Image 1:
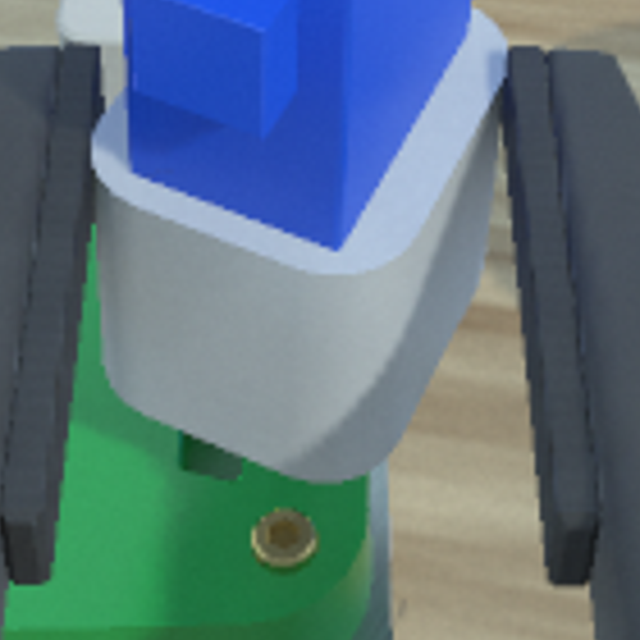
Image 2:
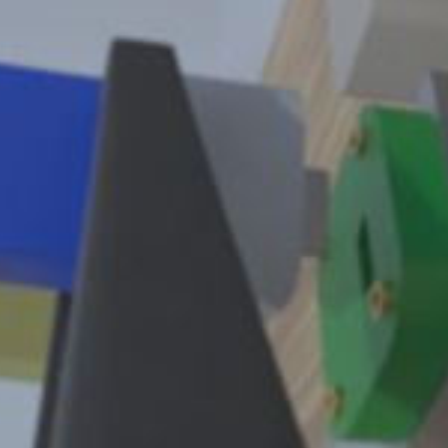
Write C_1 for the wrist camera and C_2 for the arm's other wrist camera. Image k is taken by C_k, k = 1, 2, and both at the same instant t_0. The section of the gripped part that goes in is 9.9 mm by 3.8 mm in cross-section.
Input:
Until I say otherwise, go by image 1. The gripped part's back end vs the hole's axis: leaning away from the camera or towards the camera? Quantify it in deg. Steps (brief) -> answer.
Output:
Leading end at (296,357)
30 mm back along its center line: (308,33)
If it were straight, that would be at (270,16)
The difference has a component of 19.3 px towards the camera
At about 11.32 px/mm, that's 19.3 / 11.32 = 1.7 mm
Its back end leans asin(1.7 / 30) = 3° that way, so its leading end points away from the camera
Final answer: 3° towards
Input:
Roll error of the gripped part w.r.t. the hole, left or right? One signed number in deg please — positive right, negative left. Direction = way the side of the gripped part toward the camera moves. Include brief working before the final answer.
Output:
Across its leading end, its midline runs from (272,347) to (321,366)
Matched to the hole, that would run from (270,356) to (323,357)
So it's rolled about 25° left
Final answer: -25
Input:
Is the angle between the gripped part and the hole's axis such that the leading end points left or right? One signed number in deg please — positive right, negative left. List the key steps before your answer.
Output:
Leading end at (296,357)
30 mm back along its center line: (308,33)
If it were straight, that would be at (270,16)
The difference has a component of 34.9 px right
At about 17.21 px/mm, that's 34.9 / 17.21 = 2.0 mm
Its back end leans asin(2.0 / 30) = 4° that way, so its leading end points left
Final answer: -4
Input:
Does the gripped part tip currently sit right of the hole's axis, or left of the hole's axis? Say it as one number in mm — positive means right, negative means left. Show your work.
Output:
Leading end at (296,357), hole at (213,416)
Gap along the axis ≈ 6.4 mm
Pushed straight in, it lands at (301,418)
Its miss has a component of 87.5 px right
Scale that way ≈ 14.51 px/mm
Offset = 87.5 / 14.51 = 6.0 mm
Final answer: 6.0
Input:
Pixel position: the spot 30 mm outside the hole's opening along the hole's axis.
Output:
(176,95)
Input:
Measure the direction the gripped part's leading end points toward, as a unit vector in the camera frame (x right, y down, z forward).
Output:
[-0.03, 0.79, 0.62]
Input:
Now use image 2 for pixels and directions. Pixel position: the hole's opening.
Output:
(364,256)
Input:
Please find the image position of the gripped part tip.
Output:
(323,217)
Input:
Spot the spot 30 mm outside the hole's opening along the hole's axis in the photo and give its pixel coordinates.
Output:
(100,228)
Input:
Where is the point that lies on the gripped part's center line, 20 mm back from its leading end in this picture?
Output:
(142,195)
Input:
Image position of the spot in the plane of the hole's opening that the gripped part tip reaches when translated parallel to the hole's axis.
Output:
(379,222)
